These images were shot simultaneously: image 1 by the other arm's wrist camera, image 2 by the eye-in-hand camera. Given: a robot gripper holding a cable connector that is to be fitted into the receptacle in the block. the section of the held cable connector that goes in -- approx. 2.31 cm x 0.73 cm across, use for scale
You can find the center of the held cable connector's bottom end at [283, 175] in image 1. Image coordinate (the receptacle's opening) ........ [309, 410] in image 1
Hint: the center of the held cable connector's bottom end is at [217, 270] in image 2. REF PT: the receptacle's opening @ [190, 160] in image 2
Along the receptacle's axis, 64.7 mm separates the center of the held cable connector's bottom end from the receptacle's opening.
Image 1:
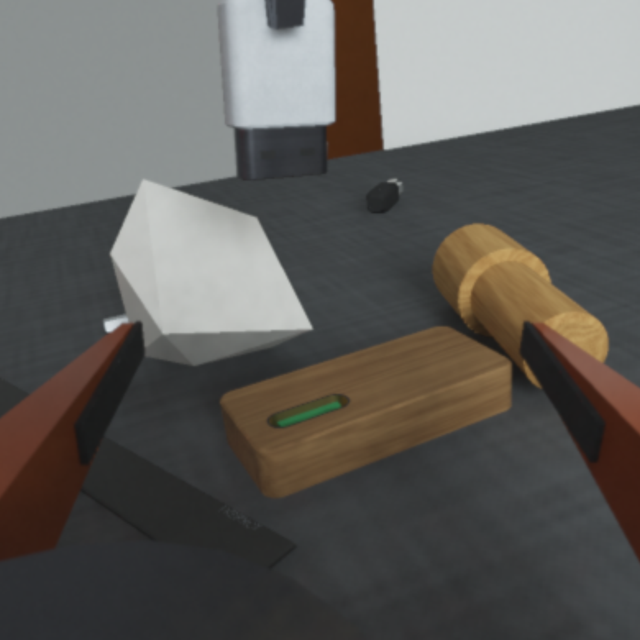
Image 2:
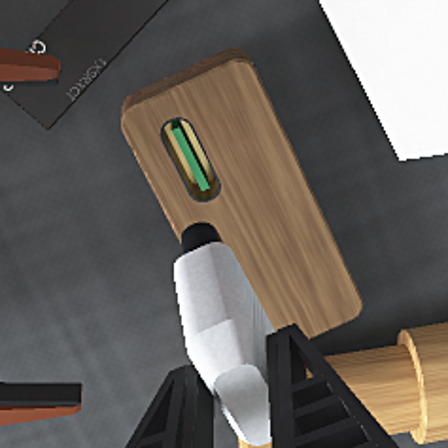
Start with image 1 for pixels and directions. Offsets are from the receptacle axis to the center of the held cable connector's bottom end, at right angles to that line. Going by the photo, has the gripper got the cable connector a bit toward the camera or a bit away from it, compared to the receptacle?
A bit away from the camera, 2.2 mm.
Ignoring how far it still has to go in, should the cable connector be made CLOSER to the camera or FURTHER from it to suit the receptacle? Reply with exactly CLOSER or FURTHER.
CLOSER
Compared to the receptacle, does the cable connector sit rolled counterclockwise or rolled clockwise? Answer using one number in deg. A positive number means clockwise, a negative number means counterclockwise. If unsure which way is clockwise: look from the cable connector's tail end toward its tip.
0
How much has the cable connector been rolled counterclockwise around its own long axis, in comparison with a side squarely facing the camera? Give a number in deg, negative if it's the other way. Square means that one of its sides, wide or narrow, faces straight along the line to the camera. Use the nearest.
+22
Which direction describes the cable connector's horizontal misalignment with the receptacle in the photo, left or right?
Right
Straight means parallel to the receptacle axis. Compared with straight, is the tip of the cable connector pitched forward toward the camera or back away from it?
The tip is pitched forward toward the camera.
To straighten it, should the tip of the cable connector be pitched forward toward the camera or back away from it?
The tip should be pitched back away from the camera.
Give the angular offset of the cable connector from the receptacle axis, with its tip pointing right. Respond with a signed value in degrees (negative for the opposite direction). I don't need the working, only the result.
-5
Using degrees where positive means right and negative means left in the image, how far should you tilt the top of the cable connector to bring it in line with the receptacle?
-5°
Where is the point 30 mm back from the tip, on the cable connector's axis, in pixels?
[277, 41]
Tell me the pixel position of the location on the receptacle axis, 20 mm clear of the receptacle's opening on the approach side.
[300, 345]
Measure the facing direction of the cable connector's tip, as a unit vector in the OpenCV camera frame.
[0.02, 0.94, 0.35]
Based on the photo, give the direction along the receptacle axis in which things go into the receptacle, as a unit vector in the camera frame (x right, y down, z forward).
[0.10, 0.91, 0.40]
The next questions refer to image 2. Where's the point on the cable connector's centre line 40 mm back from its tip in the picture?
[249, 393]
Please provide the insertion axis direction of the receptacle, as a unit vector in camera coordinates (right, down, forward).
[-0.09, -0.22, 0.97]
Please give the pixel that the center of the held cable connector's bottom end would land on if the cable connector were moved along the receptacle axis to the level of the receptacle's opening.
[199, 164]
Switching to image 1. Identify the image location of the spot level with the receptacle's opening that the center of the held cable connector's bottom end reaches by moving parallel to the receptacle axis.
[313, 406]
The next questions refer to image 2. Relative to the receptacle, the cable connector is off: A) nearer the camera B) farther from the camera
B
